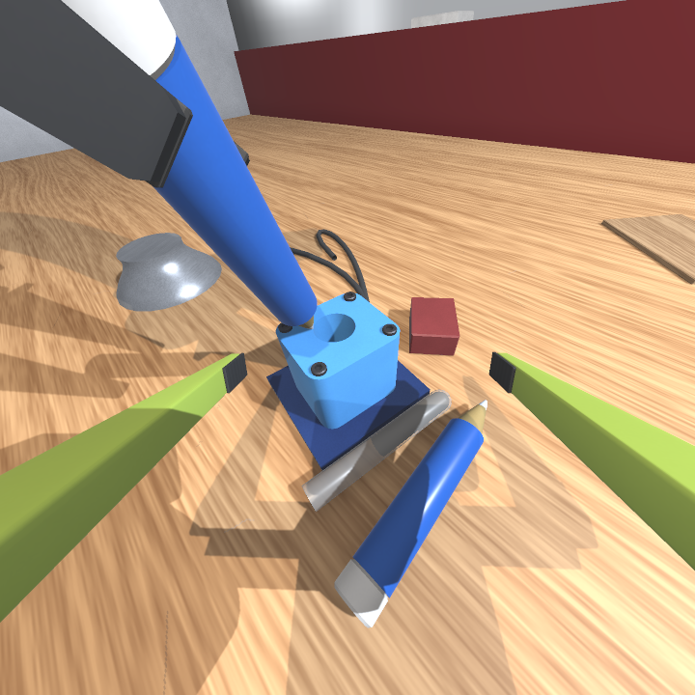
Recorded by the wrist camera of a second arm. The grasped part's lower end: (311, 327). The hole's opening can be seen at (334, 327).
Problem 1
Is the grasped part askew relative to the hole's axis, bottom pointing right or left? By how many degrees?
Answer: Right, 9°
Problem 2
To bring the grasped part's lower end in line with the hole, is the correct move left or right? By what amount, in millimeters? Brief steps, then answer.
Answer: Bottom at (311, 327), hole at (334, 327)
Gap along the axis ≈ 0.6 mm
Pushed straight in, it lands at (311, 328)
Its miss has a component of 22.6 px left
Scale that way ≈ 2.12 px/mm
Offset = 22.6 / 2.12 = 10.7 mm
=> Right, 10.7 mm
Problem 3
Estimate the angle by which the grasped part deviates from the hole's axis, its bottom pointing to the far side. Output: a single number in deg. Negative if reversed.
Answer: +23
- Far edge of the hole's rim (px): (331, 313)
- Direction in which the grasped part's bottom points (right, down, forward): [0.12, 0.30, 0.94]
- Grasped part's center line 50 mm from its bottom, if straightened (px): (284, 218)
